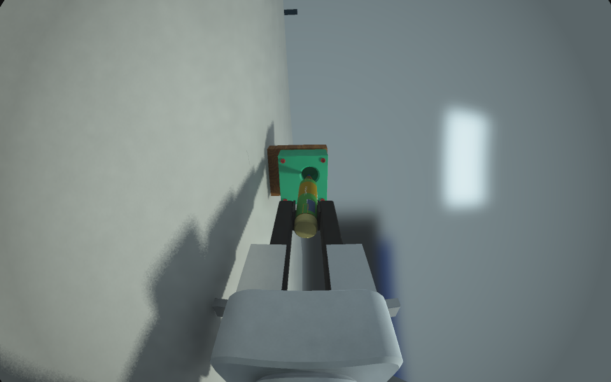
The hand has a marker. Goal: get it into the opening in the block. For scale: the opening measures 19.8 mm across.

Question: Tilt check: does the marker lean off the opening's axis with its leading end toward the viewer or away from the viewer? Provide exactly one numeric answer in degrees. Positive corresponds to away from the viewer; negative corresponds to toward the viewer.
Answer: -4
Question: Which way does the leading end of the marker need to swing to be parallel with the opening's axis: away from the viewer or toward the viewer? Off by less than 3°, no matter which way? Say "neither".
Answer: Away
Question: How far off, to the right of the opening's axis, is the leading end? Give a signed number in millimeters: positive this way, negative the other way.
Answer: -1
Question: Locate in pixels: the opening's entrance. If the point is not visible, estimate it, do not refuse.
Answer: [309, 175]
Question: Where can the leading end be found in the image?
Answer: [308, 175]
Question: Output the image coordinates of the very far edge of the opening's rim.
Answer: [309, 183]
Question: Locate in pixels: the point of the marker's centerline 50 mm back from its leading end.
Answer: [307, 197]
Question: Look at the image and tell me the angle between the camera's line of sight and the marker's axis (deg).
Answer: 25°
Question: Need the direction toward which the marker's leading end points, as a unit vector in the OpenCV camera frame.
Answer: [0.04, -0.49, 0.87]
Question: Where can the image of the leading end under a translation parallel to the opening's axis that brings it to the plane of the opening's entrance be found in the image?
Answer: [308, 174]
